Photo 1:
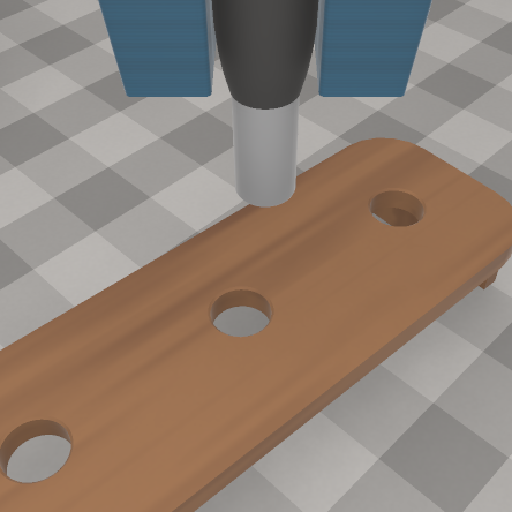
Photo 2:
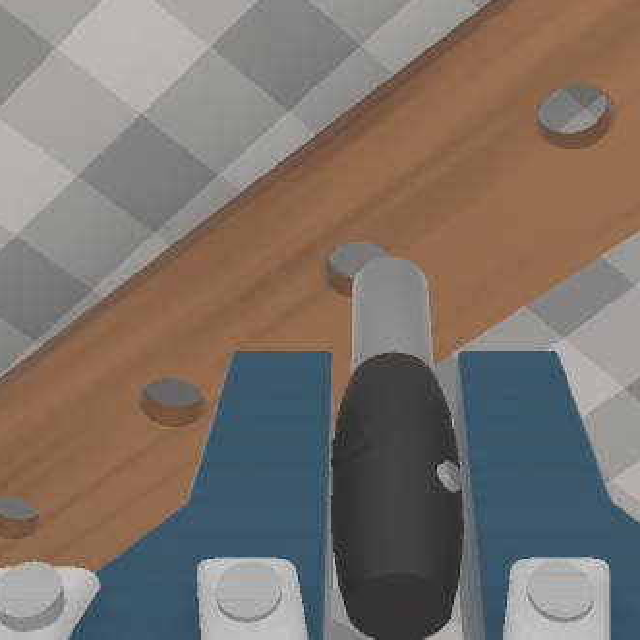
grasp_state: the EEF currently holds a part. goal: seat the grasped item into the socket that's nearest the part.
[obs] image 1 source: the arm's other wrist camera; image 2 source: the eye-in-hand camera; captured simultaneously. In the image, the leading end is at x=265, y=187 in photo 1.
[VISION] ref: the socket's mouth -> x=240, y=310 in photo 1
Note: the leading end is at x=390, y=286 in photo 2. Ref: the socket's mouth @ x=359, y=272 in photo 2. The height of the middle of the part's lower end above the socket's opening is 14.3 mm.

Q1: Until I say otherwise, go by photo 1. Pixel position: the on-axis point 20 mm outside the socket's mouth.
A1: x=236, y=201
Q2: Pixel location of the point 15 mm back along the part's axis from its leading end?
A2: x=265, y=89
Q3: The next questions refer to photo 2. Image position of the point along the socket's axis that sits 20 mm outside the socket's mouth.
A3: x=358, y=389
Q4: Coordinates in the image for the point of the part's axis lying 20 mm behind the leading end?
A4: x=394, y=422
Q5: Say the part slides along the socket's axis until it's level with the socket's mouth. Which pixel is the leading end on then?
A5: x=388, y=208
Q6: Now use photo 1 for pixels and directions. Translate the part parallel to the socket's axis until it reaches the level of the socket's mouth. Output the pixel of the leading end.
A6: x=265, y=262
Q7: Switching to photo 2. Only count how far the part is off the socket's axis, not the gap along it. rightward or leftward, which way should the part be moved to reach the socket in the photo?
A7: leftward
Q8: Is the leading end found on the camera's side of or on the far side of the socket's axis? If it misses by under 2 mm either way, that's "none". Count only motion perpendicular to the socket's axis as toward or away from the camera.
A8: Camera's side
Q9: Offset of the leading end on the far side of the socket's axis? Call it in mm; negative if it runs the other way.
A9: -9.2
